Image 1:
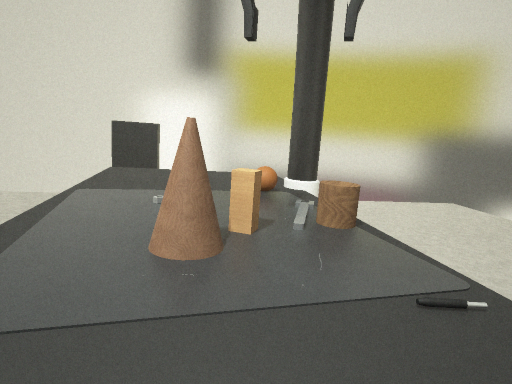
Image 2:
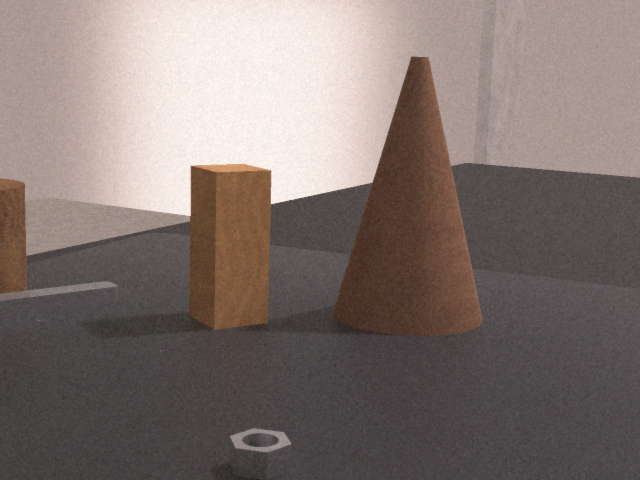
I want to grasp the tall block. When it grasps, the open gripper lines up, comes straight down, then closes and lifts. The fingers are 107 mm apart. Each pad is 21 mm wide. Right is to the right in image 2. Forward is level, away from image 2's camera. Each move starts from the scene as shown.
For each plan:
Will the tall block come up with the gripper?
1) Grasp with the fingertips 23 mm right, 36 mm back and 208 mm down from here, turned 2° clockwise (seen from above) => Yes
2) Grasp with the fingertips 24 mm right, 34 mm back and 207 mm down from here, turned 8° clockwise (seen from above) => Yes
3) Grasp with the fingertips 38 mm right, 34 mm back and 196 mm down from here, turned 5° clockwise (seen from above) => Yes
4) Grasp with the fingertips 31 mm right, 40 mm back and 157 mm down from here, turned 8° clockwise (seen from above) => No
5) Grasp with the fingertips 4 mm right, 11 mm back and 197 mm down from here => No
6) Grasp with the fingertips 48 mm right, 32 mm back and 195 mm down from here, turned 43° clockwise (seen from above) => No
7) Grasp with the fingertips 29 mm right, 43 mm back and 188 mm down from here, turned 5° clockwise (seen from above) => Yes
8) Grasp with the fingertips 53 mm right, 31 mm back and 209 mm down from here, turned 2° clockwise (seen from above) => No
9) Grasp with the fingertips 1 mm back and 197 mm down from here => No
